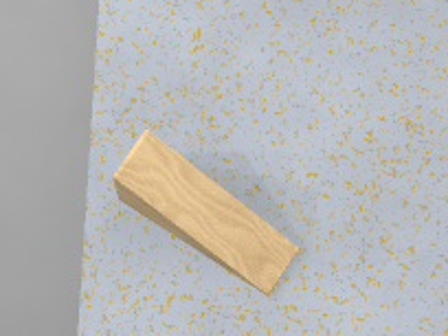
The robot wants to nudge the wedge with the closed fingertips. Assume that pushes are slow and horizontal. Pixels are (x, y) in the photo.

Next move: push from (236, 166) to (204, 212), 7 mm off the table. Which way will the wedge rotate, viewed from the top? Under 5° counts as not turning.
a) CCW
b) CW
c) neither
b
